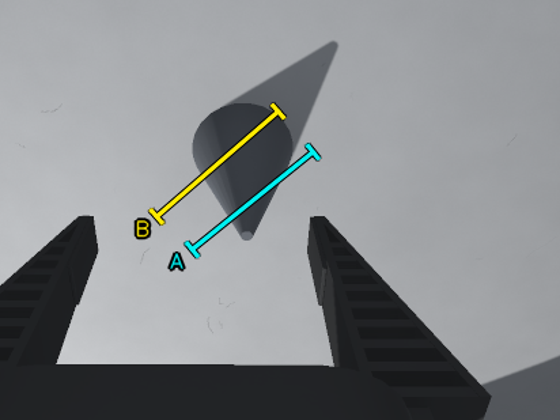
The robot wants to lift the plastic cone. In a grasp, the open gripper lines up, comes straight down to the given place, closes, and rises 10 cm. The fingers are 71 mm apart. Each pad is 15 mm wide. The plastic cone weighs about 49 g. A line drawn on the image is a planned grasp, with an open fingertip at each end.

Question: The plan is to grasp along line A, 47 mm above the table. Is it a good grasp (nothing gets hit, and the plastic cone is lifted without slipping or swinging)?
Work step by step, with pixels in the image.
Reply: Open fingertips: (192, 249) and (313, 151)
Way in: clear.
The fingers overlap it by 25 mm from their tips.
Width at the pads: 20 mm
Once gripped, the pads press on it about 20° from head-on.
Weight: about 49 g
Center of mass: (243, 168), 2 mm horizontally from the middle of where it's gripped
The pads can hold that.
Answer: Yes
